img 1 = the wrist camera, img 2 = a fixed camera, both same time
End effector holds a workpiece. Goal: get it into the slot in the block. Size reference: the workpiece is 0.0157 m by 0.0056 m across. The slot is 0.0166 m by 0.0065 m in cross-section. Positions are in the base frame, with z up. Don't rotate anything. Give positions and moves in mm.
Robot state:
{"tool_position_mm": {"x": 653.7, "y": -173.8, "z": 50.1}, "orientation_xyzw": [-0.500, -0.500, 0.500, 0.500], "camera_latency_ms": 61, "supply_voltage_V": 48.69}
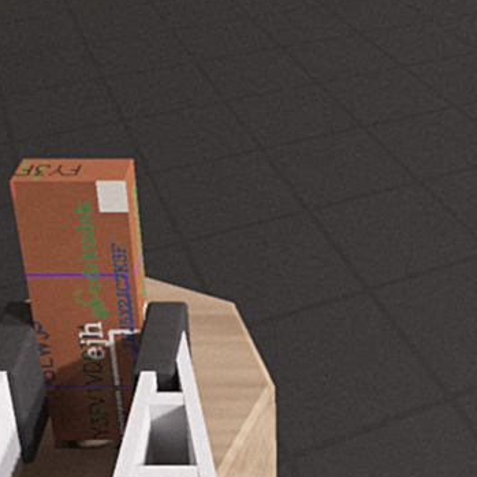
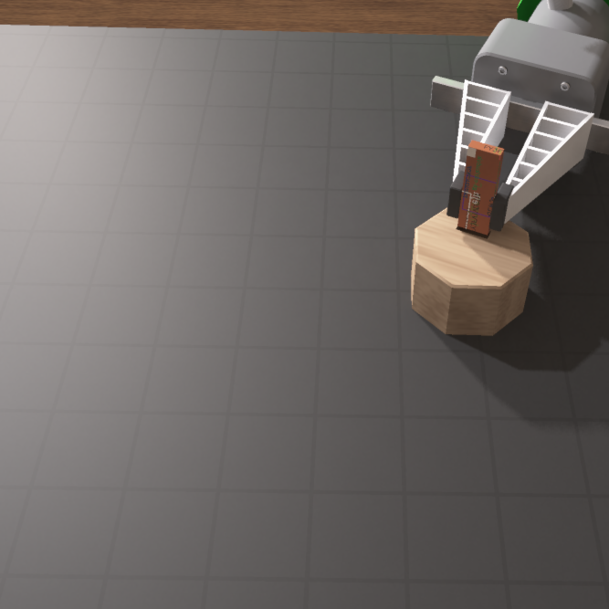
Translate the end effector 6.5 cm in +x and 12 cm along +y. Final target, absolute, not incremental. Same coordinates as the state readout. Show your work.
Now at {"x": 653.7, "y": -173.8, "z": 50.1}
Move by {"x": 65.0, "y": 120.0, "z": 0.0}
x: 653.7 + 65.0 = 718.7
y: -173.8 + 120.0 = -53.8
z: 50.1 + 0.0 = 50.1
Final answer: {"x": 718.7, "y": -53.8, "z": 50.1}
